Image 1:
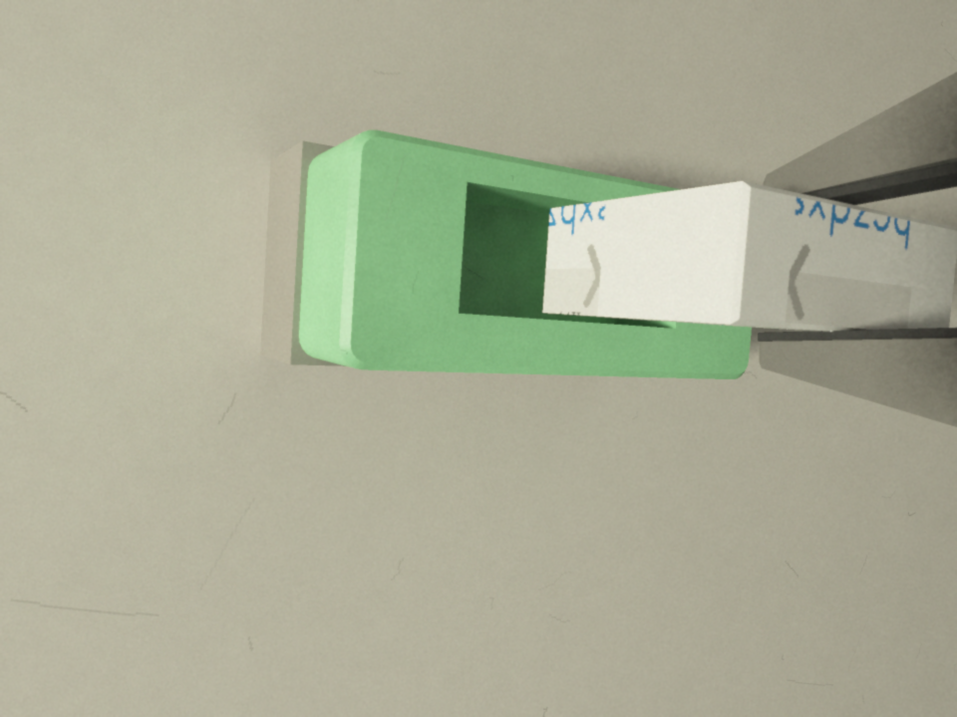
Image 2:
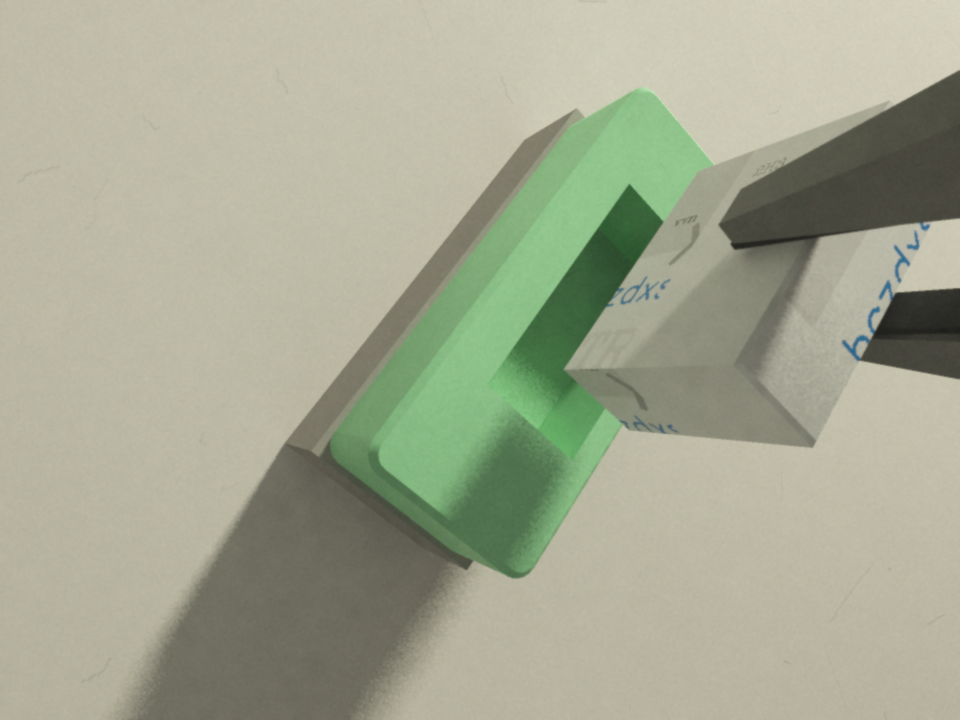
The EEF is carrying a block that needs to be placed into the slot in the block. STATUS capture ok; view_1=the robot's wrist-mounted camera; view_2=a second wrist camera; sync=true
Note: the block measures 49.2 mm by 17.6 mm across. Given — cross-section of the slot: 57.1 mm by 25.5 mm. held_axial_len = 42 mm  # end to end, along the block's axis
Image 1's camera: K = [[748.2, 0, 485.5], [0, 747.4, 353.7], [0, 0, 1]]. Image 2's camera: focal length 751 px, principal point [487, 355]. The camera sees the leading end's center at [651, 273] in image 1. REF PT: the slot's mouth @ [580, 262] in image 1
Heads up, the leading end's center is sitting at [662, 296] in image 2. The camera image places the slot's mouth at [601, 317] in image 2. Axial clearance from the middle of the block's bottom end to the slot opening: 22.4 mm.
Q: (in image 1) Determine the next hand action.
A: It's lined up and straight, so slide it straight in.

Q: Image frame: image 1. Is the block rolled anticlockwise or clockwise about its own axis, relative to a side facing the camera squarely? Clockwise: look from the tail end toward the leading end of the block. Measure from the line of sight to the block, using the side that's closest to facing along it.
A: clockwise

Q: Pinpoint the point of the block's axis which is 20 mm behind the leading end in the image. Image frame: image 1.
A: [737, 271]

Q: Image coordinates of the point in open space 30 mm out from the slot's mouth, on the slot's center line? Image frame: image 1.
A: [682, 256]

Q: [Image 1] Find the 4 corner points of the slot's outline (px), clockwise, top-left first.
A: [467, 181], [684, 218], [675, 328], [458, 313]

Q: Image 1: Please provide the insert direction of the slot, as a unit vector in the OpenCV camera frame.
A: [-0.49, -0.07, 0.87]

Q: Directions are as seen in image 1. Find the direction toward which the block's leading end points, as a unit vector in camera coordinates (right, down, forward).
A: [-0.51, -0.08, 0.86]

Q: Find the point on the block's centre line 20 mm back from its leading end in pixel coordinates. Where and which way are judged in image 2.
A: [741, 284]

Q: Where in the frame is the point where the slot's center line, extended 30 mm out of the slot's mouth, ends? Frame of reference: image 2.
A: [699, 303]

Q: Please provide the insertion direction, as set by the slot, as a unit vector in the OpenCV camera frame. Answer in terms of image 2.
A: [-0.45, 0.04, 0.89]

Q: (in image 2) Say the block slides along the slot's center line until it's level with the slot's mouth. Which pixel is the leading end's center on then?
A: [593, 308]

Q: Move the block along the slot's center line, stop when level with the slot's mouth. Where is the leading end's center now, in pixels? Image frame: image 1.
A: [579, 275]

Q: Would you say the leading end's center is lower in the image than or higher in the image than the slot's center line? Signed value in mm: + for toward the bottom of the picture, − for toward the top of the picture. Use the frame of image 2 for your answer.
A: -2

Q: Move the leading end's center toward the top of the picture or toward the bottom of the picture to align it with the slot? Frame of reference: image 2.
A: down
